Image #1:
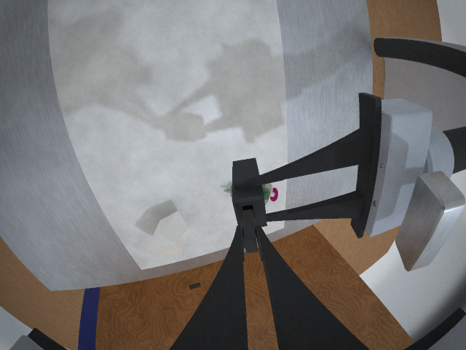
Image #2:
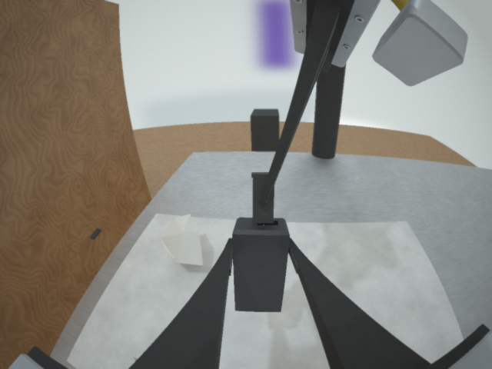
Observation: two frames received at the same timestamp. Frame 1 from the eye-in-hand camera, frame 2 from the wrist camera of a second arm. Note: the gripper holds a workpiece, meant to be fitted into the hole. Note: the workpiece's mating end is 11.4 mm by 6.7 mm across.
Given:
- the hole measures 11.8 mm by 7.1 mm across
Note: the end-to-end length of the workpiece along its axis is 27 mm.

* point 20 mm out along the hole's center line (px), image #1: (250, 233)
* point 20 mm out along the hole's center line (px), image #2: (268, 187)
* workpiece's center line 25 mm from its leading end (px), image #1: (250, 243)
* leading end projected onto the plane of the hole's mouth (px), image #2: (262, 222)
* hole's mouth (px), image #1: (248, 212)
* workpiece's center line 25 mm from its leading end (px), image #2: (263, 176)
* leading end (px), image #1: (248, 215)
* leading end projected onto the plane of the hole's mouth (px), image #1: (248, 214)
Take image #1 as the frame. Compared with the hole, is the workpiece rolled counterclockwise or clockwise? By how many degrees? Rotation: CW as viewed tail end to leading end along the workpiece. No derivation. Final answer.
0°
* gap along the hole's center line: 0.8 mm
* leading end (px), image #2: (262, 221)
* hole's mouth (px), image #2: (267, 222)
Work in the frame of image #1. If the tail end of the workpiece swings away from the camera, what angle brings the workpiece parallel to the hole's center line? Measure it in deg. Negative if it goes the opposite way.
0
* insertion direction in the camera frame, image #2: [0.00, 0.98, 0.21]
